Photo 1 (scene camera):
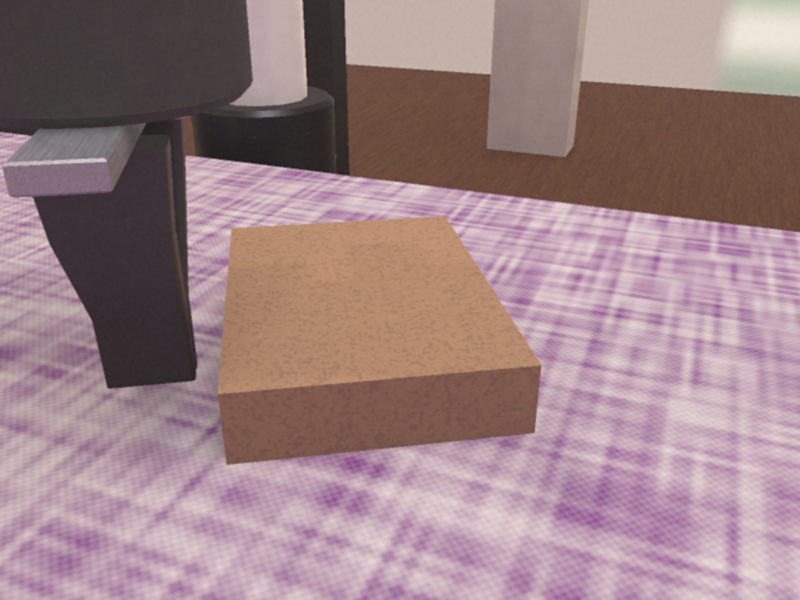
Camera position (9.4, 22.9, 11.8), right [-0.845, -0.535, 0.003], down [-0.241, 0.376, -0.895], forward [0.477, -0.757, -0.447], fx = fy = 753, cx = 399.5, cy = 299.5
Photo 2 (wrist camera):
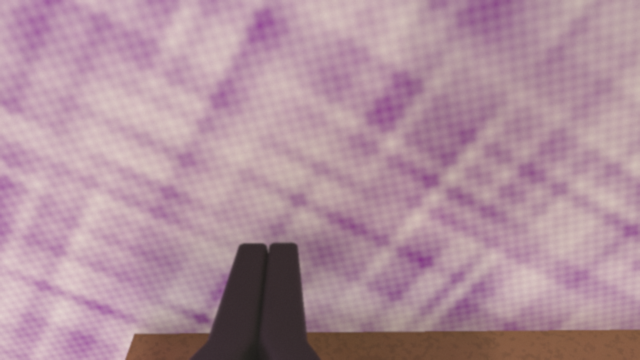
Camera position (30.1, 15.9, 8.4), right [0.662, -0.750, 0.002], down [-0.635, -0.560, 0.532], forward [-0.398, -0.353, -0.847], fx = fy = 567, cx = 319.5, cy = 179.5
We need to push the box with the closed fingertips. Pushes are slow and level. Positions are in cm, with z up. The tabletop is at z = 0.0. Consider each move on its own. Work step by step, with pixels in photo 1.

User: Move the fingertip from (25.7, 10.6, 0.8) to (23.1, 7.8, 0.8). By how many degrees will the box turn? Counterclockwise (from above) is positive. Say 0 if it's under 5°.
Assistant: Center of mass: (358, 314)
Path: (152, 342) to (282, 326)
Looking along the push, its line passes 0.1 cm left of the center of mass.
That leaves almost no lever to turn it.
Answer: 0

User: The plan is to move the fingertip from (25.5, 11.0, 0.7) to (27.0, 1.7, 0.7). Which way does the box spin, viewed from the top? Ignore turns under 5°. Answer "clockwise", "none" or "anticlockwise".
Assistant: Center of mass: (358, 314)
Path: (146, 356) to (307, 242)
Looking along the push, its line passes 4.8 cm left of the center of mass.
Pushing on the left turns it clockwise.
Answer: clockwise
